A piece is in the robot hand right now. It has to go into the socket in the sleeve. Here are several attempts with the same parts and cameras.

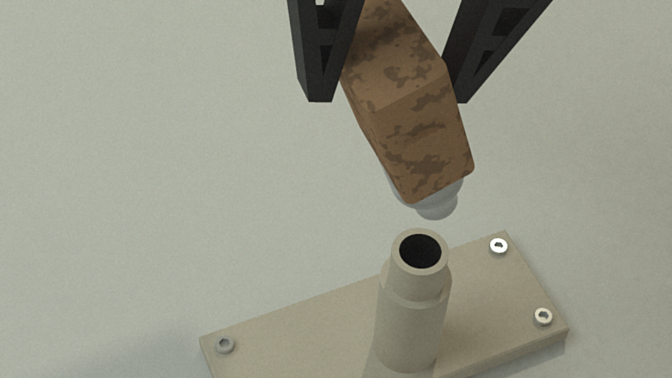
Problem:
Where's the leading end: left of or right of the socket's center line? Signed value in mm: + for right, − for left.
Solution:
1.7

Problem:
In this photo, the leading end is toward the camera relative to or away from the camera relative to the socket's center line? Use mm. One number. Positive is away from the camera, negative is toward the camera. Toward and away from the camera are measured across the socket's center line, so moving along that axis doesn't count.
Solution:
-3.7

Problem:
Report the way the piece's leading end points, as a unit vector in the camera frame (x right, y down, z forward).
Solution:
[0.26, 0.51, 0.82]

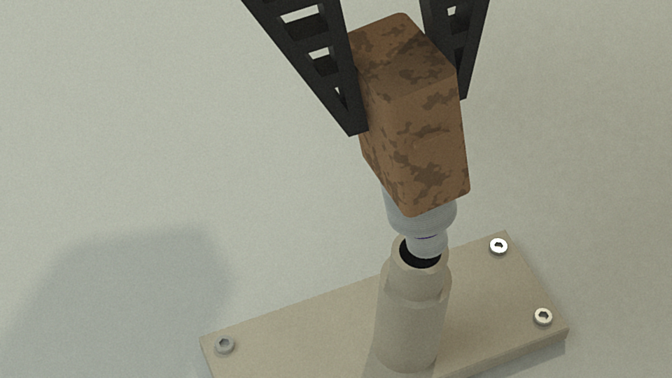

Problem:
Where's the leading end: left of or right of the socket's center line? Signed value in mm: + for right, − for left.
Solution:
1.4

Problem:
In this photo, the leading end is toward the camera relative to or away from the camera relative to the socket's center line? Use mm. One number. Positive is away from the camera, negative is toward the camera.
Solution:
-3.1

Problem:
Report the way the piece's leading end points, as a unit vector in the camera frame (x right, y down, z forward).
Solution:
[0.18, 0.70, 0.69]

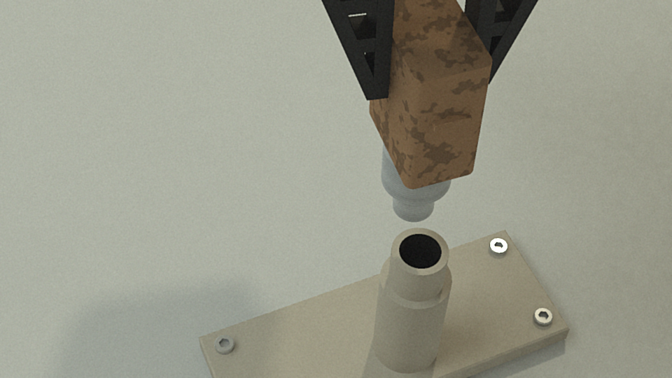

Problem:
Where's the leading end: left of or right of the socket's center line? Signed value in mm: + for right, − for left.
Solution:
-3.2

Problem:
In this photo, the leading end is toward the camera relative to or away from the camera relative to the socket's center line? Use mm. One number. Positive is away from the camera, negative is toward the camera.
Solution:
3.3

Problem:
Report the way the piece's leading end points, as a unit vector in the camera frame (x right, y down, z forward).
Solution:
[-0.01, 0.62, 0.78]

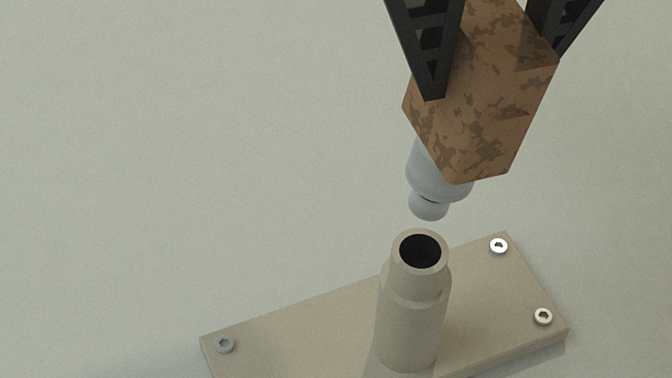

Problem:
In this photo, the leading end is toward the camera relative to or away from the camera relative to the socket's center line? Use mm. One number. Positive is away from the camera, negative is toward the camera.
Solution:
4.0

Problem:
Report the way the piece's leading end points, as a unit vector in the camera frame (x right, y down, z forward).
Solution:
[-0.18, 0.64, 0.74]

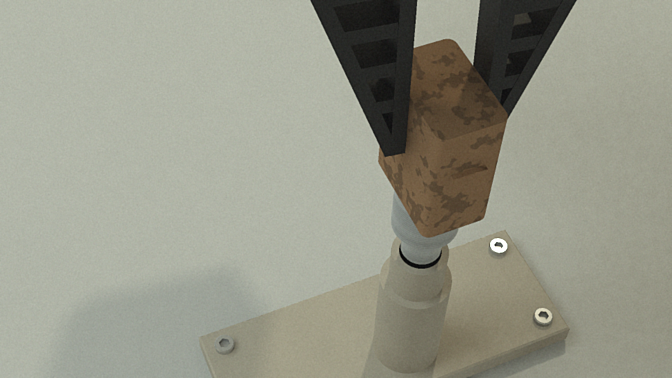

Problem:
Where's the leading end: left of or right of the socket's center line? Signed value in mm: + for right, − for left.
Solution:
0.0

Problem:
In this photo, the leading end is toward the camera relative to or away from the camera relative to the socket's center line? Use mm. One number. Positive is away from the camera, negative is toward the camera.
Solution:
0.0

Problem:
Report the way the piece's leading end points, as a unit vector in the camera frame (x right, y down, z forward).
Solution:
[-0.03, 0.62, 0.78]

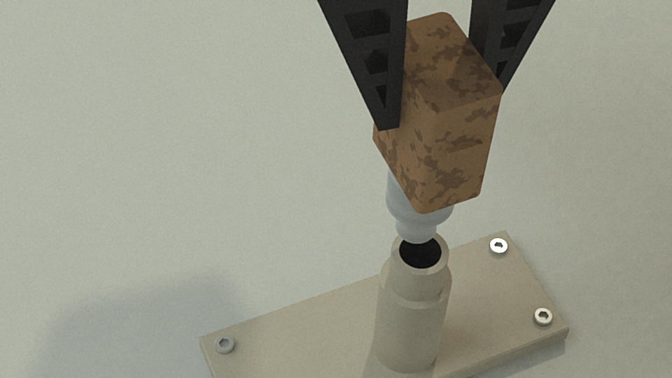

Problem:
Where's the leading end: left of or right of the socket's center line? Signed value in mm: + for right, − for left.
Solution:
-1.8

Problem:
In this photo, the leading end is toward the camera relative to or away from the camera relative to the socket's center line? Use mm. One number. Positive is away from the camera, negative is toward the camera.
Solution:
1.9

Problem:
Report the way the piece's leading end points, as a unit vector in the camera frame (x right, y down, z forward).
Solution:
[-0.03, 0.62, 0.78]

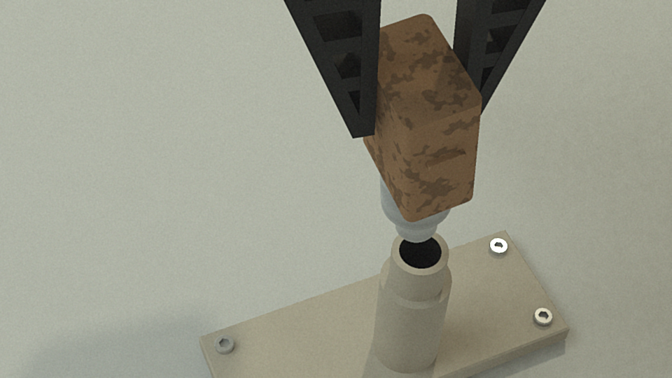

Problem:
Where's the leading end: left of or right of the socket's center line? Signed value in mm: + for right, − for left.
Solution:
-1.8

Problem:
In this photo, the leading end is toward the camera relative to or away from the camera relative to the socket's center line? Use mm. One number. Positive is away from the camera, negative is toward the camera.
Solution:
-1.5

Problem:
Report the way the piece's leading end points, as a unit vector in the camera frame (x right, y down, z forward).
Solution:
[0.06, 0.56, 0.83]

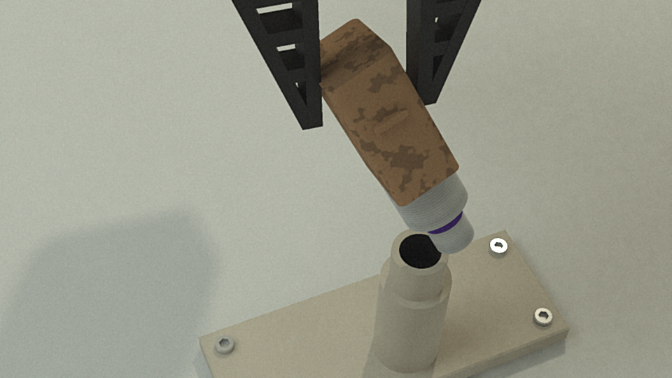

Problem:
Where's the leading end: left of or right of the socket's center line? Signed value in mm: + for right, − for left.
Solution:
7.6

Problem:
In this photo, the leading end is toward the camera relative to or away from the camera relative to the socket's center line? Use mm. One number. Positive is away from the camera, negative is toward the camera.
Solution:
-0.6

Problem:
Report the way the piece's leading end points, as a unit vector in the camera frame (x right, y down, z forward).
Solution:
[0.48, 0.72, 0.50]
